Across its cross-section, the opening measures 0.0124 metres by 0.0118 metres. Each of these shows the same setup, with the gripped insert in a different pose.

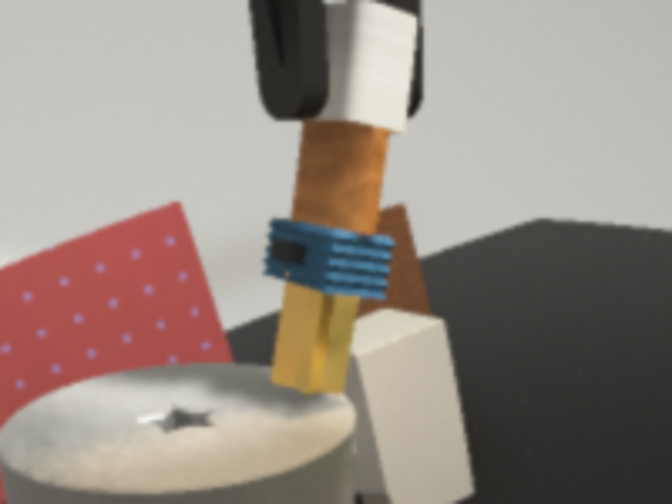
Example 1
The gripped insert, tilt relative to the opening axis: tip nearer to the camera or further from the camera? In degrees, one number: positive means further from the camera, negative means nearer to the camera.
-4
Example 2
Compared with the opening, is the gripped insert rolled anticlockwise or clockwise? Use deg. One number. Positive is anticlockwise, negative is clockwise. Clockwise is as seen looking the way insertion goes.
16

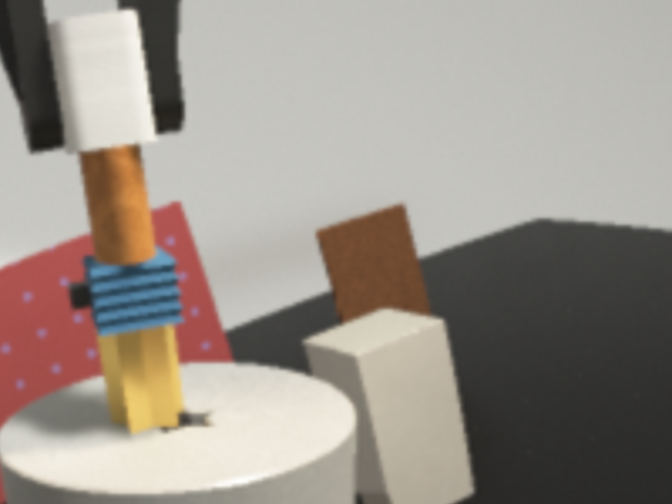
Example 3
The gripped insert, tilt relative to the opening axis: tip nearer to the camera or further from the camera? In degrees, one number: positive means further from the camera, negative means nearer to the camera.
0
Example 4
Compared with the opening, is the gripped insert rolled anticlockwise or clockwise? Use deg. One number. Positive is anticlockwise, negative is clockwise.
-1

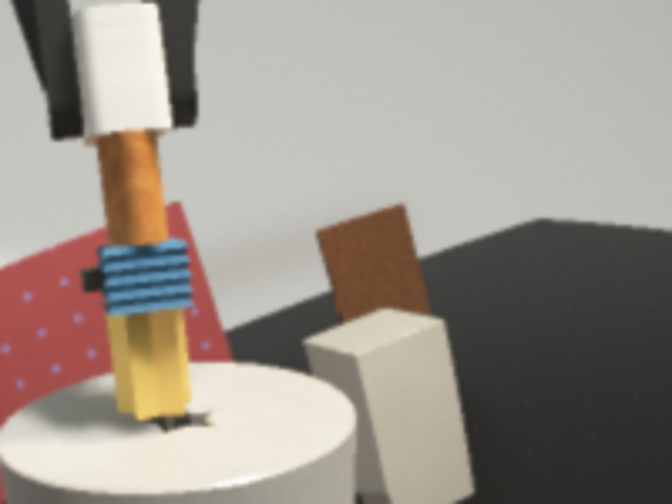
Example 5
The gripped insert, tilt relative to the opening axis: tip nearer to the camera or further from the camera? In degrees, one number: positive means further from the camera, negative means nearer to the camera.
-5
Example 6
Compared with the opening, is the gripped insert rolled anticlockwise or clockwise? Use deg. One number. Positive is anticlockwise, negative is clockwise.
-2

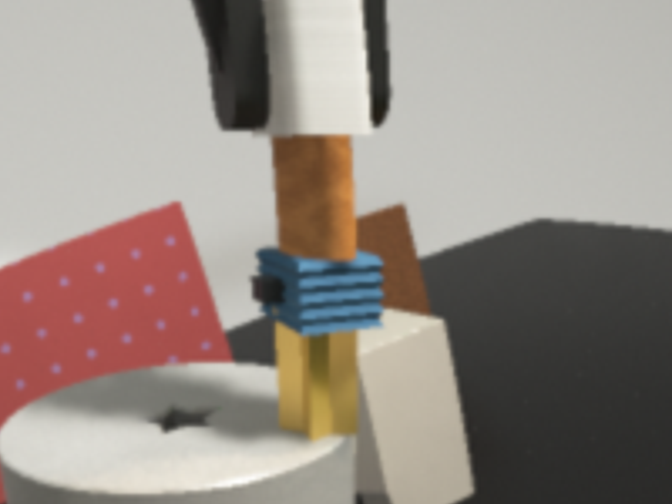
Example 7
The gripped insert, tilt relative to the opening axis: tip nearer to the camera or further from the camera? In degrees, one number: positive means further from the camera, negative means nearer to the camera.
0
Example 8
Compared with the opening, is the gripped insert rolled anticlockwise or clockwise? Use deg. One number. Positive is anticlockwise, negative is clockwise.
2

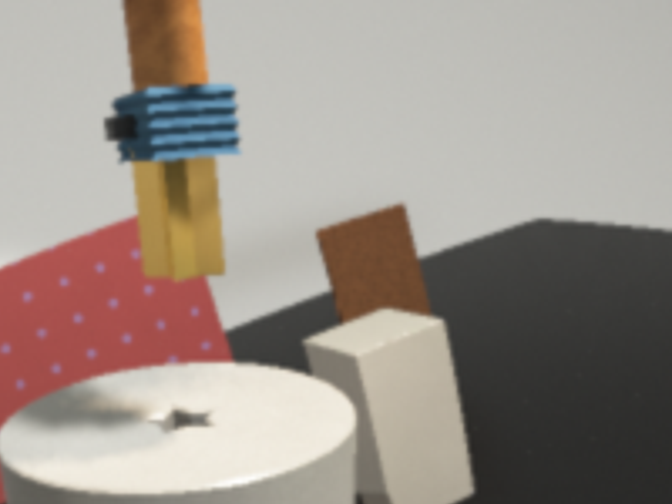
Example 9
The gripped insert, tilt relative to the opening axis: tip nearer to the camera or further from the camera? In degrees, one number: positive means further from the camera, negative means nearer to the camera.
0
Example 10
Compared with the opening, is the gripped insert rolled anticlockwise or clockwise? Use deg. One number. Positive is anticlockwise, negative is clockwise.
7

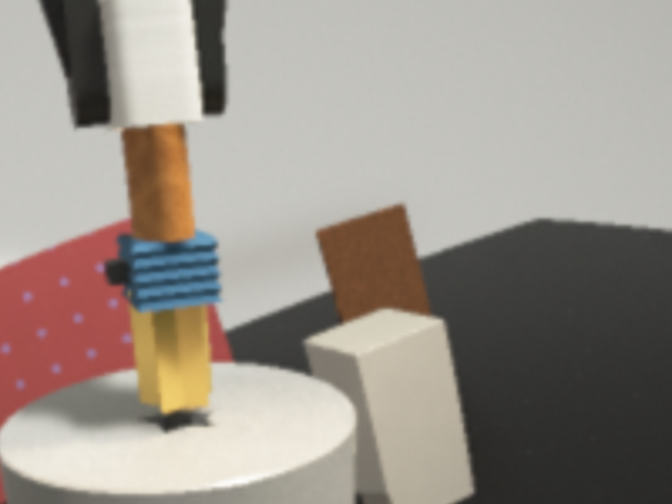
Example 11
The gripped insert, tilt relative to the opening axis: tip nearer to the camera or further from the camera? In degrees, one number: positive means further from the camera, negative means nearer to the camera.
0
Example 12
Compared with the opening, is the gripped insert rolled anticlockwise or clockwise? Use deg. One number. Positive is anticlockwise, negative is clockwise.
0

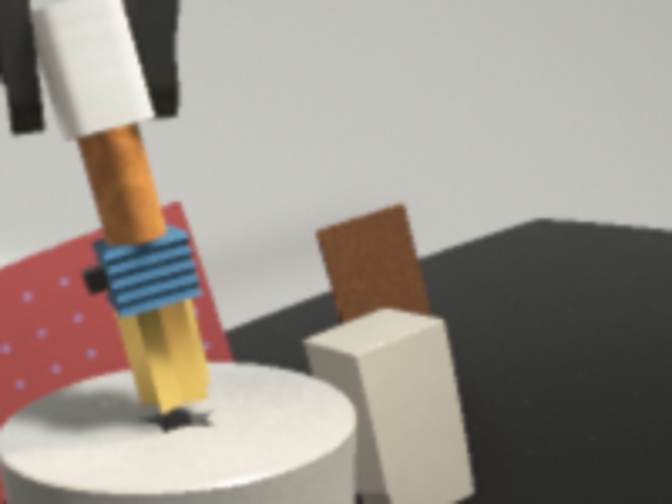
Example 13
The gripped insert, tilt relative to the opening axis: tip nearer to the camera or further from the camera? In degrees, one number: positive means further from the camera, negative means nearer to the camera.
1
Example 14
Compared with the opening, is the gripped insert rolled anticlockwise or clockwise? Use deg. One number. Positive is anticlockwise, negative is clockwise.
0

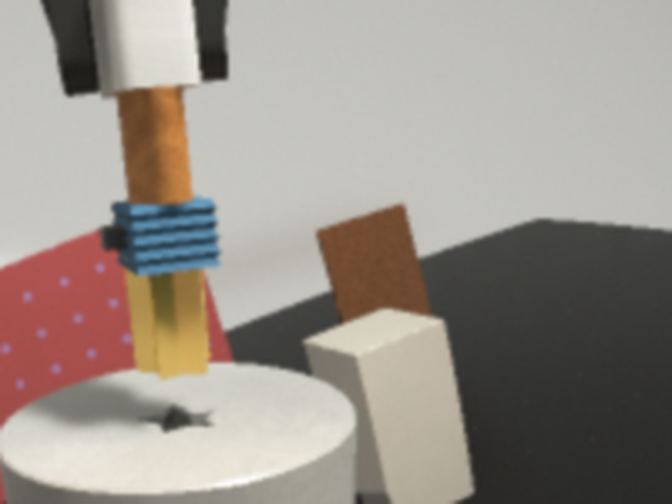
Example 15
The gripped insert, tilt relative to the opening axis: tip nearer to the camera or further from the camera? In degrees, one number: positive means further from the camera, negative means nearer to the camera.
0
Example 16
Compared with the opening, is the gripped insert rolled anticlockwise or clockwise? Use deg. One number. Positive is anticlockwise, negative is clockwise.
2
